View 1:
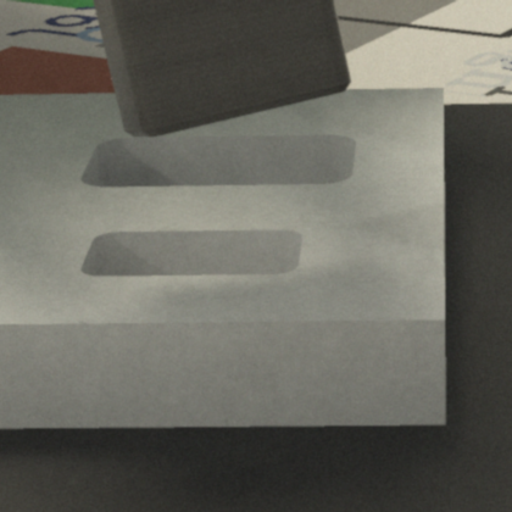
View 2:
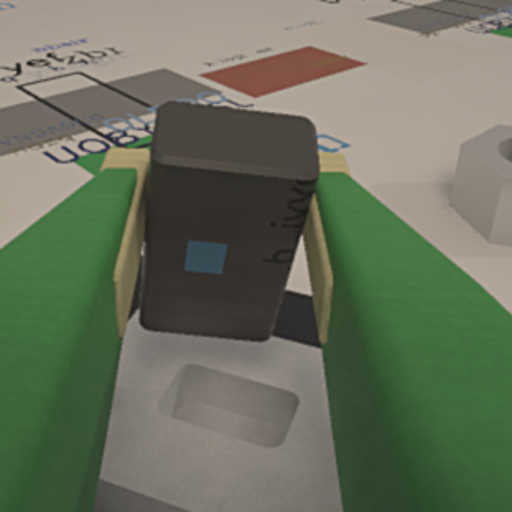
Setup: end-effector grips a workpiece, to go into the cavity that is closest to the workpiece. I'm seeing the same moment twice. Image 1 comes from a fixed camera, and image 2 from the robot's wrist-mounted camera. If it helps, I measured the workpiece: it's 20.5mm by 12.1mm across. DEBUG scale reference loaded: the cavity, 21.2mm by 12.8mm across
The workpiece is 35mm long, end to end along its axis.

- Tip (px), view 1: (238, 114)
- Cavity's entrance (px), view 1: (193, 252)
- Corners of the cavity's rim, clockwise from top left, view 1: (96, 232), (304, 229), (296, 274), (77, 276)
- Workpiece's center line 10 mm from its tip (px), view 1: (214, 7)
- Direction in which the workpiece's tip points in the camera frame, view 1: [0.21, 0.95, 0.21]
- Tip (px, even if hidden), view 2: (206, 307)
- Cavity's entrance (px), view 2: (228, 402)
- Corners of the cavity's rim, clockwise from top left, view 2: (184, 360), (303, 394), (279, 451), (151, 411)
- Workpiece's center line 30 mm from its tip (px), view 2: (231, 163)
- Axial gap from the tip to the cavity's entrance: 15.0 mm
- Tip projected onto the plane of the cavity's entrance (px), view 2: (205, 379)
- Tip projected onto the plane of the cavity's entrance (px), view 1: (245, 264)

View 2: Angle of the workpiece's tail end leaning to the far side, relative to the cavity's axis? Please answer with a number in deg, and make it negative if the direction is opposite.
-16

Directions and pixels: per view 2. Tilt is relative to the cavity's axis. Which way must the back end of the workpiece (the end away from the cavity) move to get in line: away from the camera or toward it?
Away from the camera

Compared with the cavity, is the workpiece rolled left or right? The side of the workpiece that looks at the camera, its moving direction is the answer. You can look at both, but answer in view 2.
Right

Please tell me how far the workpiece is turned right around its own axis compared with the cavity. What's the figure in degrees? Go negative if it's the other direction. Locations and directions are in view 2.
21

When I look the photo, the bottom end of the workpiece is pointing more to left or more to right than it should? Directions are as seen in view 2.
left

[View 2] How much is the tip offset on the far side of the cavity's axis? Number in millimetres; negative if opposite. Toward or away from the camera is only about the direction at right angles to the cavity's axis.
5.3

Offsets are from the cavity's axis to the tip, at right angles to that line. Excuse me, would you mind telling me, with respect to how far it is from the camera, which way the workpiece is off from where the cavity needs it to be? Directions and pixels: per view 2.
Too far from the camera
